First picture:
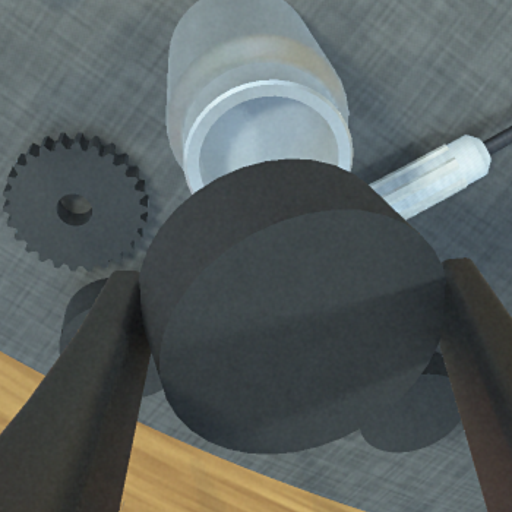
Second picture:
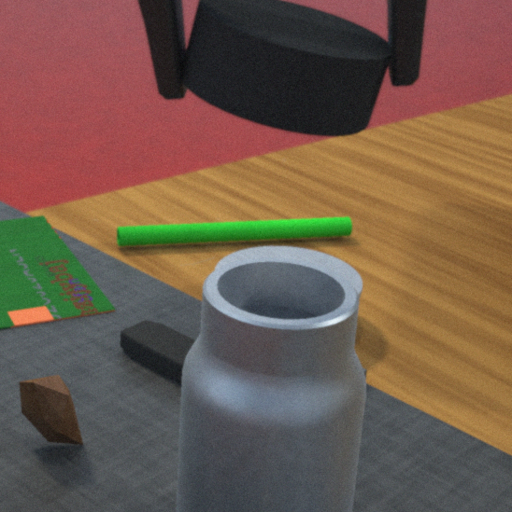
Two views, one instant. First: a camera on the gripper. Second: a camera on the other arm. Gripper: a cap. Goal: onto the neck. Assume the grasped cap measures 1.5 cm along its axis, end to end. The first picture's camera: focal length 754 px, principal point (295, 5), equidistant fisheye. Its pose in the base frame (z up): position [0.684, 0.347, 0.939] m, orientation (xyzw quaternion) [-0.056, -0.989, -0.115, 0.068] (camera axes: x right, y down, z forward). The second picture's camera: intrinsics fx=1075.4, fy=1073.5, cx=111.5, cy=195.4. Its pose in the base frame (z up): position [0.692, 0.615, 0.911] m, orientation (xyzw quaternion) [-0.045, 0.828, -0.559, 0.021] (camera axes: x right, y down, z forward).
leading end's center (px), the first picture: (273, 281)
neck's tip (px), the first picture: (269, 162)
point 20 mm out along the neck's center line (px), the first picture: (283, 211)
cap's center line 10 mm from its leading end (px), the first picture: (297, 321)
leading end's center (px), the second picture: (273, 97)
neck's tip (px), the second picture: (280, 289)
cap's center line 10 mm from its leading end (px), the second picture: (287, 50)
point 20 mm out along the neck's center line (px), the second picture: (287, 201)
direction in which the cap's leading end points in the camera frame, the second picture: [-0.21, 0.89, 0.40]
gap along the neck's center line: 41.8 mm
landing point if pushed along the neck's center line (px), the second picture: (259, 285)
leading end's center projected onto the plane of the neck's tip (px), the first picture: (246, 160)
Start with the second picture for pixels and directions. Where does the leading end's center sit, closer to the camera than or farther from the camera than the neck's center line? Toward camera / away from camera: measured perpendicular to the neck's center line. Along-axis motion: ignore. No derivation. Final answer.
farther
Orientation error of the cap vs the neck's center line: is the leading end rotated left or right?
left
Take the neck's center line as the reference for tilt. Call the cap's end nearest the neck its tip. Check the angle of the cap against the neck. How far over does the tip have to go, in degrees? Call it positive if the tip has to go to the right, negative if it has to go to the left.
+11.6°
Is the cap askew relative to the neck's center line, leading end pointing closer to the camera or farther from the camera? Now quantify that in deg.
0.3 degrees farther
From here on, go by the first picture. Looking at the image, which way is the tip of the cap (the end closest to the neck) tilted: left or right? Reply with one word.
left
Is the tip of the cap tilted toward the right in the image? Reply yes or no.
no
